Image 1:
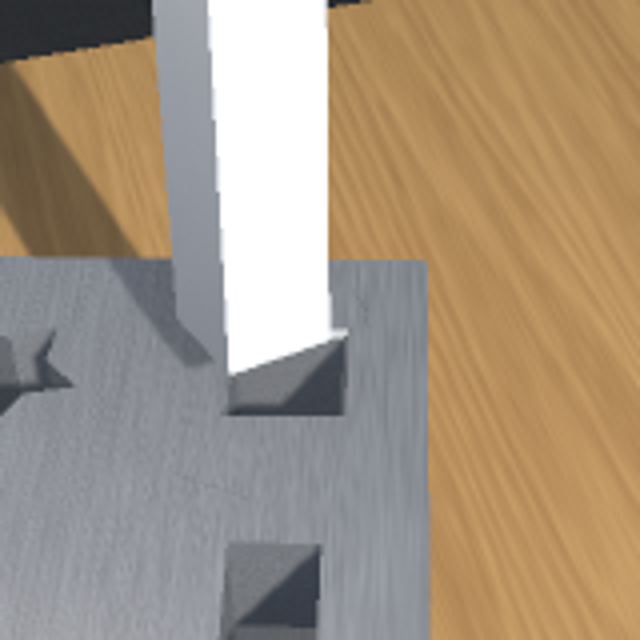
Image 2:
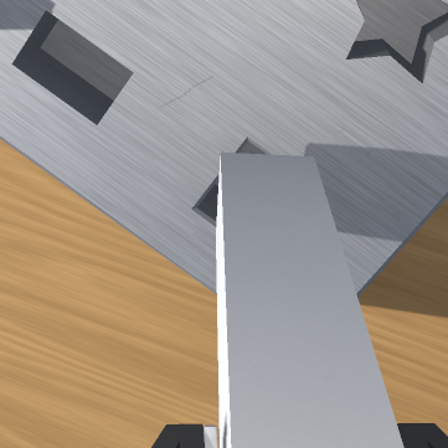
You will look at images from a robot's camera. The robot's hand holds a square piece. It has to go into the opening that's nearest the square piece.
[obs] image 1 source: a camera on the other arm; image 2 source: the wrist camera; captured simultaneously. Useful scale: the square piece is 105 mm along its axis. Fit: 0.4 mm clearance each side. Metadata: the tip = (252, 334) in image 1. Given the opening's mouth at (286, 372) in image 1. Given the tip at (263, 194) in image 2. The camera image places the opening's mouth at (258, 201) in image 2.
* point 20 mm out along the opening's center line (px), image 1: (282, 288)
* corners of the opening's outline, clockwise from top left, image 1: (233, 332), (344, 333), (341, 413), (225, 411)
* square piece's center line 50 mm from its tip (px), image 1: (241, 69)
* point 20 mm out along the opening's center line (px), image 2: (252, 233)
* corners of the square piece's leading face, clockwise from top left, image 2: (224, 155), (308, 159), (301, 233), (220, 229)
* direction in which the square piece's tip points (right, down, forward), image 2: [0.10, -0.33, 0.94]
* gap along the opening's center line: 11 mm
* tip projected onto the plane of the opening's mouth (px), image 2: (266, 179)
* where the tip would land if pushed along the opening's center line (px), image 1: (255, 378)

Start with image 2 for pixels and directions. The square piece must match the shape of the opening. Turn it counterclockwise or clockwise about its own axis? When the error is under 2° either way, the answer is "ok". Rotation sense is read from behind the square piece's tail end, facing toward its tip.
clockwise

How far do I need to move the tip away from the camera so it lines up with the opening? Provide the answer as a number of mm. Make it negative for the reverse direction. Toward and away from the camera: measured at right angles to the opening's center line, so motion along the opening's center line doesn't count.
+6

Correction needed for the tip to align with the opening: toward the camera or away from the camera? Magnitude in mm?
away, 6 mm

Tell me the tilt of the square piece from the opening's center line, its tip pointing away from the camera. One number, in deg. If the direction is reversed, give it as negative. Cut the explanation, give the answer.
-4

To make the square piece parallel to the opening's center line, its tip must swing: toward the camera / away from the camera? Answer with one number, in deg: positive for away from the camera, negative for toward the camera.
+4

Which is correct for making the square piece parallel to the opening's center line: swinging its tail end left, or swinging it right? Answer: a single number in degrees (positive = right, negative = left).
-7

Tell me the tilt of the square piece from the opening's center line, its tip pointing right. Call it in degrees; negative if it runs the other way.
-7
